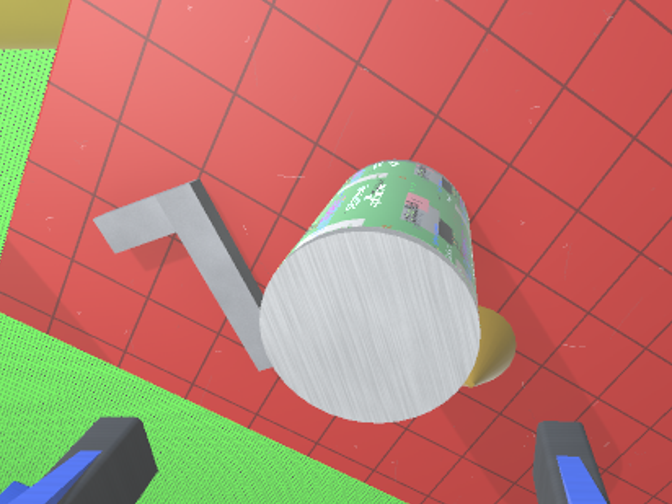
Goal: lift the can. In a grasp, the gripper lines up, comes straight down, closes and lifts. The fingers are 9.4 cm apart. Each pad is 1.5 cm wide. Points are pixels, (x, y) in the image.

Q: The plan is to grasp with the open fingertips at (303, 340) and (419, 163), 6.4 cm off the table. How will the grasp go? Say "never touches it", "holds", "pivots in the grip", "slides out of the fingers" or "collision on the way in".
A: holds
